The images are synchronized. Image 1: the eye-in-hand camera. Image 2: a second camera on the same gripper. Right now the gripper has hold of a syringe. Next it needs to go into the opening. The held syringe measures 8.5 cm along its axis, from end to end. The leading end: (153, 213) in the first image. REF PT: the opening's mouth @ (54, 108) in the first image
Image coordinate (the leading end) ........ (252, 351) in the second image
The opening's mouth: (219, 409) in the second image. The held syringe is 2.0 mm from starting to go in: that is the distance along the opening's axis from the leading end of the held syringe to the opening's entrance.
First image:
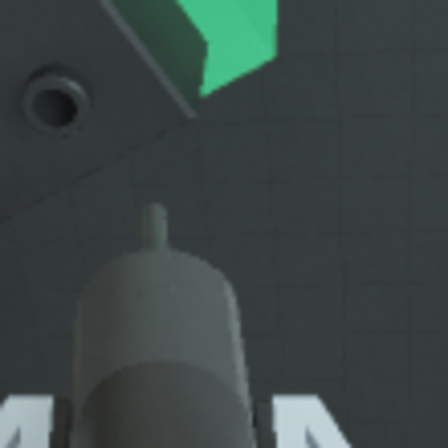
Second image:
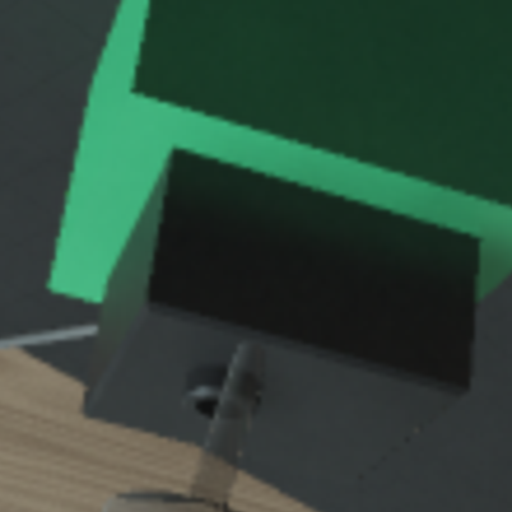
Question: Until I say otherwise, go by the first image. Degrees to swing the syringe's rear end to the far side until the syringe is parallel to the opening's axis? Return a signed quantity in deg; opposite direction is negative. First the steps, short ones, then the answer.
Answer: Leading end at (153, 213)
30 mm back along its center line: (158, 358)
If it were straight, that would be at (124, 369)
The difference has a component of 17.8 px to the near side
At about 6.42 px/mm, that's 17.8 / 6.42 = 2.8 mm
Its rear end leans asin(2.8 / 30) = 5° that way, so its leading end points to the far side
So: 5
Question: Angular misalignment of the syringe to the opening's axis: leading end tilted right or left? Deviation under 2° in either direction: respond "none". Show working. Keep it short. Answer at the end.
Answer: Leading end at (153, 213)
30 mm back along its center line: (158, 358)
If it were straight, that would be at (124, 369)
The difference has a component of 29.7 px right
At about 8.82 px/mm, that's 29.7 / 8.82 = 3.4 mm
Its rear end leans asin(3.4 / 30) = 7° that way, so its leading end points left
So: Left
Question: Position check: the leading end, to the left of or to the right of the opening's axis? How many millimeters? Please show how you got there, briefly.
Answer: Leading end at (153, 213), opening at (54, 108)
Gap along the axis ≈ 2.0 mm
Pushed straight in, it lands at (154, 205)
Its miss has a component of 121.1 px right
Scale that way ≈ 7.55 px/mm
Offset = 121.1 / 7.55 = 16.0 mm
So: Right, 16.0 mm
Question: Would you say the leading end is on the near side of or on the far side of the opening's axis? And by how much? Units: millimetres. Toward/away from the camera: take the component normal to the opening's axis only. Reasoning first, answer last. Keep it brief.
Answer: The first image: leading end at (153, 213), opening at (54, 108)
The second image: leading end at (252, 351), opening at (219, 409)
Let g be the gap along the axis, d the offset away from the first image's camera, and s the offset to the right in the first image
s ≈ 16.0 mm
In the first image it looks 9.0 mm out along the axis: 0.55 g + 0.83 d - 0.08 s = 9.0
In the second image it looks -6.5 mm out along the axis: 0.9 g - 0.2 d - 0.38 s = -6.5
Solving: g = 2.0 mm, d = 11.1 mm
So: Far side, 11.1 mm
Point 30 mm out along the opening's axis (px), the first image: (5, 251)
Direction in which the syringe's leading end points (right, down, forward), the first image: [-0.03, -0.53, 0.84]
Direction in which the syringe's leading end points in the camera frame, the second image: [0.29, -0.86, 0.42]
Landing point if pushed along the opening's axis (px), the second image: (255, 334)
